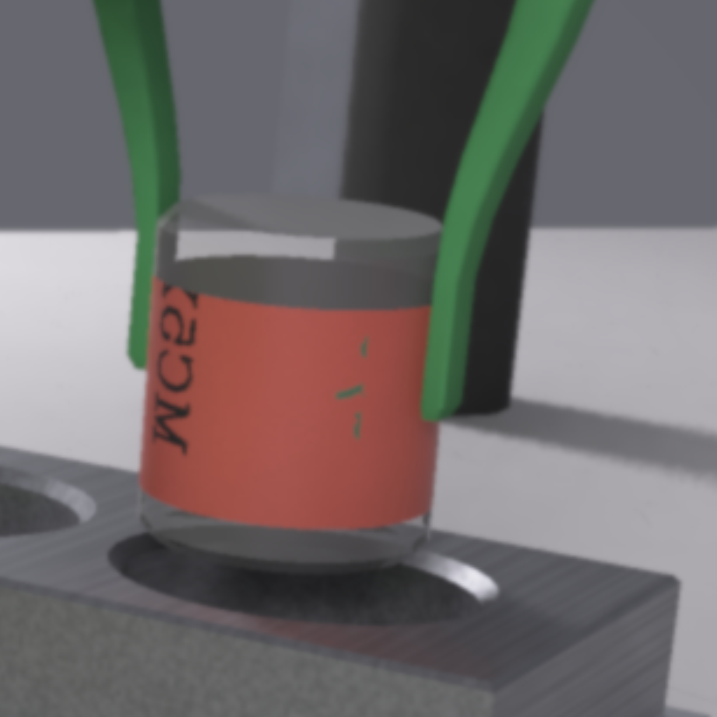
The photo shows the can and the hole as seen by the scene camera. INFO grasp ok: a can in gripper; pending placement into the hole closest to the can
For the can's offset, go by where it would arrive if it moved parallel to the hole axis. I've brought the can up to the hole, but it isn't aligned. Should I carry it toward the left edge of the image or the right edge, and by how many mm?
The right edge, 3.2 mm
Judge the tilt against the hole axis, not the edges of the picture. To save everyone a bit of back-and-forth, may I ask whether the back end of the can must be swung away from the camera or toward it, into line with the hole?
Away
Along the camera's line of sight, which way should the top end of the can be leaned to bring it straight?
Away from the camera
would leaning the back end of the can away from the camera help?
yes
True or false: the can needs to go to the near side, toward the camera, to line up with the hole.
True
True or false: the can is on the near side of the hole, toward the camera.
False
